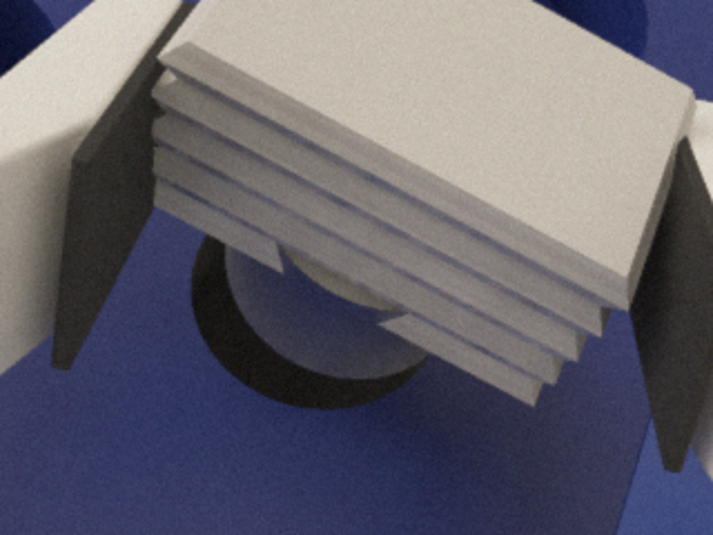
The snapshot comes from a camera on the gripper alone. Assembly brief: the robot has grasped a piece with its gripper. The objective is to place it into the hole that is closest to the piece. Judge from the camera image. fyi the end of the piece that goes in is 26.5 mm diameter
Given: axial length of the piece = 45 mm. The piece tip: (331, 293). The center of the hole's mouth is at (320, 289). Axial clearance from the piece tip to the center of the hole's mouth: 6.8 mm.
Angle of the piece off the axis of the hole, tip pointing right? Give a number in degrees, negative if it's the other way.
-4
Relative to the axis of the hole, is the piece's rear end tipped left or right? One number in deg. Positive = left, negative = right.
-4
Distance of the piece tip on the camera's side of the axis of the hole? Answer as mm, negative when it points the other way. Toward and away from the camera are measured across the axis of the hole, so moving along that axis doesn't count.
3.9
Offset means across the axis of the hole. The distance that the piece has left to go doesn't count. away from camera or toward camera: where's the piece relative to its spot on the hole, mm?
toward camera, 3.9 mm
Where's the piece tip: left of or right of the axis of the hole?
right
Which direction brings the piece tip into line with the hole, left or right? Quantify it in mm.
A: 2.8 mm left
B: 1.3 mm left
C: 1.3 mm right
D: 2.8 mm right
B
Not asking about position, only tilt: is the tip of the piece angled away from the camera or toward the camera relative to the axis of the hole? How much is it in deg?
away, 1°
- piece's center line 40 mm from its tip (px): (441, 97)
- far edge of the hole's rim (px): (357, 190)
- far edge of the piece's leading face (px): (356, 226)
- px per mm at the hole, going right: 8.5
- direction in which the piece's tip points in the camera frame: [-0.35, 0.55, 0.76]
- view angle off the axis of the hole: 30°
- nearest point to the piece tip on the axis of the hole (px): (330, 261)
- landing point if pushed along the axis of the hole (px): (320, 320)
